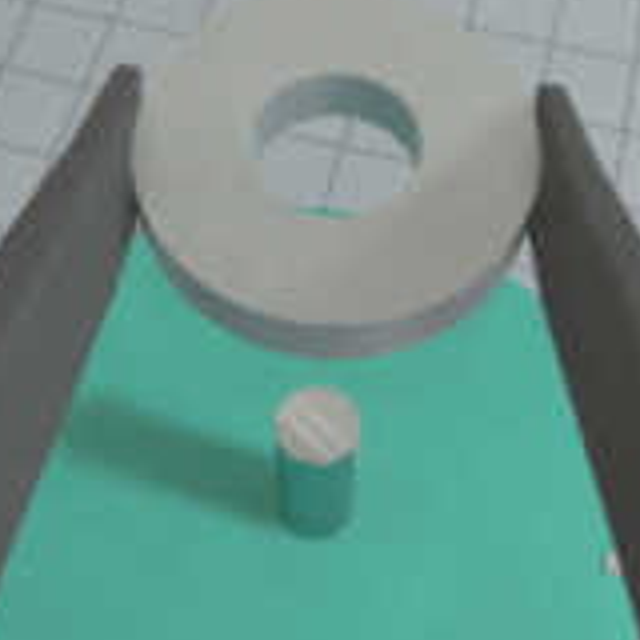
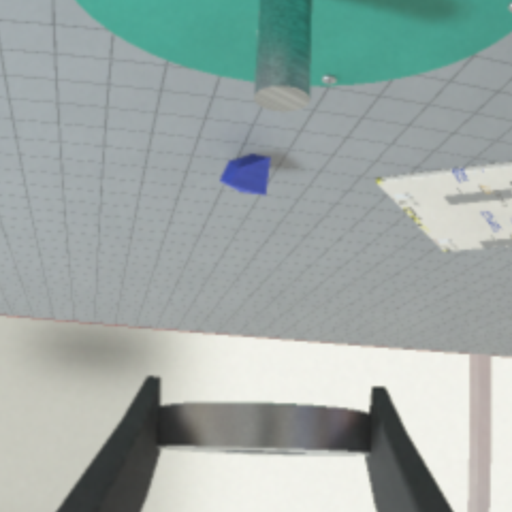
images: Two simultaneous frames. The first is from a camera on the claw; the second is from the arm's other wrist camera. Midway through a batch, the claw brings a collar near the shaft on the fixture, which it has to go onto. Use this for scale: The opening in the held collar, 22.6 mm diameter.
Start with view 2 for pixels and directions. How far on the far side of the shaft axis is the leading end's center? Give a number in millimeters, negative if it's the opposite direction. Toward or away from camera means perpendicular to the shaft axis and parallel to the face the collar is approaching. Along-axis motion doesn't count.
-1.8
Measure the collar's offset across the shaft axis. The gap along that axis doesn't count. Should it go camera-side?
No.
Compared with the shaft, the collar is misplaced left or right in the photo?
Left
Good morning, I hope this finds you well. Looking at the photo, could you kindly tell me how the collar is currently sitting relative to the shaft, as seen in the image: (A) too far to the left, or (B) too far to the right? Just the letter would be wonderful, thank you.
A
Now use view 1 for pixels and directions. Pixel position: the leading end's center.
(335, 183)
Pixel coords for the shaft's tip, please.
(318, 424)
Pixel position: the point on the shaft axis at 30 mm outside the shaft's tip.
(320, 355)
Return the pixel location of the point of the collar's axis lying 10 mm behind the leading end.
(336, 142)
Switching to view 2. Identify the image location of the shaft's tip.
(281, 99)
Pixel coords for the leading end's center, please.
(264, 412)
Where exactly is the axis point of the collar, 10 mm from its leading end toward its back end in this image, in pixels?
(263, 452)
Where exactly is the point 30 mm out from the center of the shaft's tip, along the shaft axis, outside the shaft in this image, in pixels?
(278, 198)
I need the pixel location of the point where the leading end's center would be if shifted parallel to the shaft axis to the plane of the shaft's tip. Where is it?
(278, 96)
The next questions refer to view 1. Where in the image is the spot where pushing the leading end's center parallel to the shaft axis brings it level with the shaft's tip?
(323, 433)
